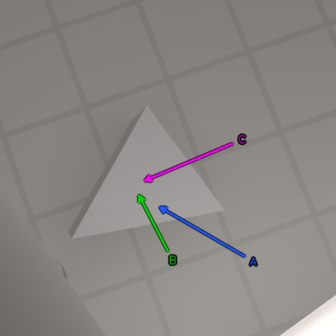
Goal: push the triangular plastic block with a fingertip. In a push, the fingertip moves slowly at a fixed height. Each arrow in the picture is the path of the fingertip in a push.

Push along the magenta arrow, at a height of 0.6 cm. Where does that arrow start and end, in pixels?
From [232, 143] to [145, 180]

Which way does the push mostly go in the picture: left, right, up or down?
left

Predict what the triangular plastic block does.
It slides along with almost no turn.
